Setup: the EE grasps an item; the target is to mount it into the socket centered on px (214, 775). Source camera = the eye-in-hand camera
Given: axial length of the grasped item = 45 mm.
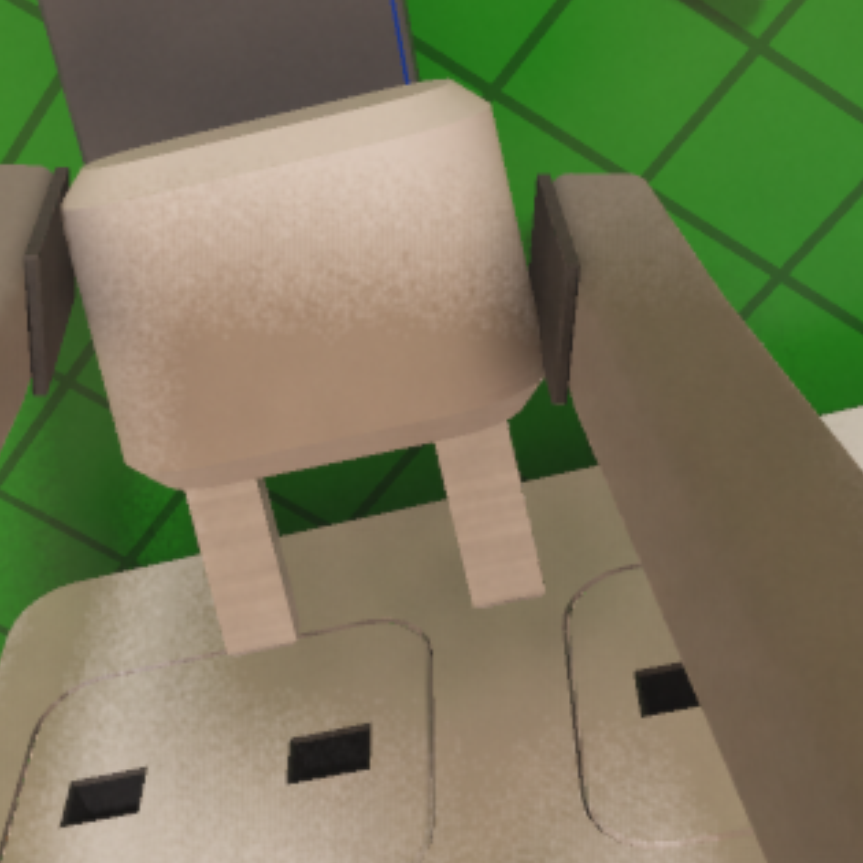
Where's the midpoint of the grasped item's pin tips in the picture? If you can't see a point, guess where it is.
(386, 619)

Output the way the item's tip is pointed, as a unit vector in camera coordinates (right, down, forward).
[0.23, 0.96, 0.14]

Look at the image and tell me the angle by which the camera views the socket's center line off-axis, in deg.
48.7

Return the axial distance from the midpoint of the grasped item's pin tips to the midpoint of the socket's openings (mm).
10.5

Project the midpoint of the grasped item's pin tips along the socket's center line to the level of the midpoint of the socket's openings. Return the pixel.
(420, 706)

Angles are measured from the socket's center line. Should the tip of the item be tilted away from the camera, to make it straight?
Yes

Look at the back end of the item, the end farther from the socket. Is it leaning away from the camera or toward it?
Away

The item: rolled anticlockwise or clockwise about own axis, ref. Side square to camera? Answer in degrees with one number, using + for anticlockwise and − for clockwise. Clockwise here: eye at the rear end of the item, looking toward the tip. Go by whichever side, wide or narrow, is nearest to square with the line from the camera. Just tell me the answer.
-6.9

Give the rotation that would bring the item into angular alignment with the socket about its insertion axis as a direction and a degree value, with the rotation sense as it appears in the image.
clockwise 4.5 deg

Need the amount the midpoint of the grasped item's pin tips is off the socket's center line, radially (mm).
19.9
